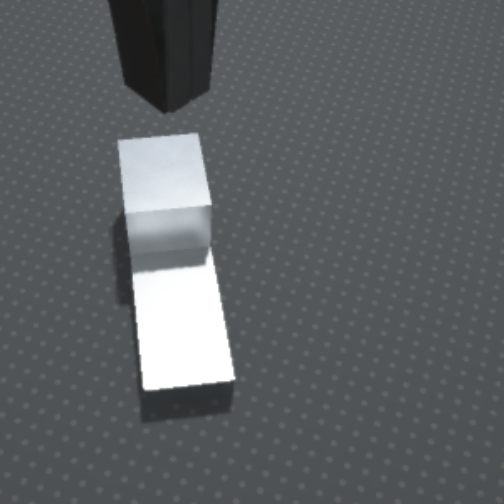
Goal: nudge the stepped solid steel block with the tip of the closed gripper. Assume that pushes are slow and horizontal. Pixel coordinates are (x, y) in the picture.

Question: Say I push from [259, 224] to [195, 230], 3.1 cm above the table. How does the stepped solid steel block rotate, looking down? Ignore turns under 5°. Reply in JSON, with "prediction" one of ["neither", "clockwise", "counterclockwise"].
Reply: {"prediction": "neither"}
